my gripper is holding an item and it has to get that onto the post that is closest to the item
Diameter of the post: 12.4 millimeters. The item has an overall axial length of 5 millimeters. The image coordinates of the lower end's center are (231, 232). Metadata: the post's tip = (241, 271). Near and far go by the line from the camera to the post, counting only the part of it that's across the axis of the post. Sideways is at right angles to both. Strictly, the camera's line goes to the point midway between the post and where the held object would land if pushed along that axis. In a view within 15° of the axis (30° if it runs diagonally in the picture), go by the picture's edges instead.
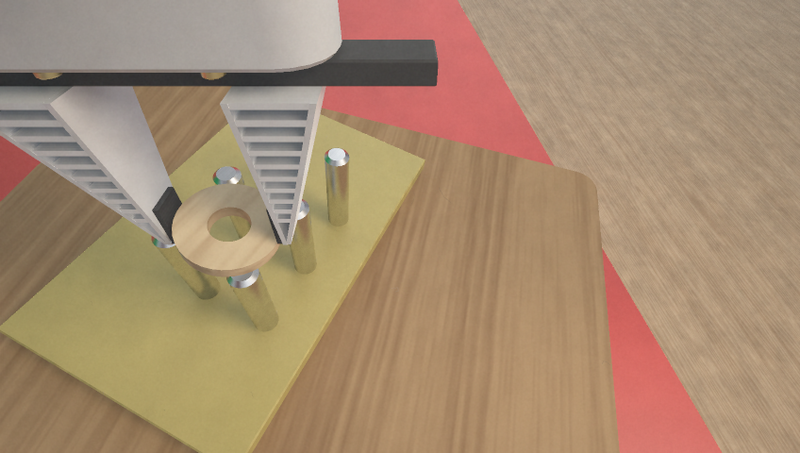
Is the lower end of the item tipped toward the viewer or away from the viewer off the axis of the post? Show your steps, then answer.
If it were straight, the item would be seen about 35° from end-on
It's seen about 31° from end-on
Its back end leans 35 - 31 = 4° toward the viewer, so its lower end points away from the viewer
Final answer: Away
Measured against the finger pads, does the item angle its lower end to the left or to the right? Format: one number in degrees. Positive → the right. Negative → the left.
-14
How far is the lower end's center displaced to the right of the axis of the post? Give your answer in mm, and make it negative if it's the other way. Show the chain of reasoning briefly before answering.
Lower end at (231, 232), post at (241, 271)
Gap along the axis ≈ 29.4 mm
Pushed straight on, it lands at (249, 271)
Its miss has a component of 7.5 px to the right
Scale that way ≈ 2.74 px/mm
Offset = 7.5 / 2.74 = 2.7 mm
Final answer: 2.7
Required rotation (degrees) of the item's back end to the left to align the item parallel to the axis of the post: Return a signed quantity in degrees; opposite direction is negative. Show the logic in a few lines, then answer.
Lower end at (231, 232)
10 mm back along its center line: (227, 215)
If it were straight, that would be at (223, 215)
The difference has a component of 3.7 px to the right
At about 3.48 px/mm, that's 3.7 / 3.48 = 1.1 mm
Its back end leans asin(1.1 / 10) = 6° that way, so its lower end points to the left
Final answer: 6
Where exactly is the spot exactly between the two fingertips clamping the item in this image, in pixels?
(233, 232)
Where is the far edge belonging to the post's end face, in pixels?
(237, 263)
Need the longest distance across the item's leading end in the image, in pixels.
107 px
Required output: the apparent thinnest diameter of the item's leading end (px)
84 px
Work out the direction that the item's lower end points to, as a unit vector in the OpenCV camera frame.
[-0.25, 0.52, 0.82]
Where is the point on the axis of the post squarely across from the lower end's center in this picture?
(221, 232)
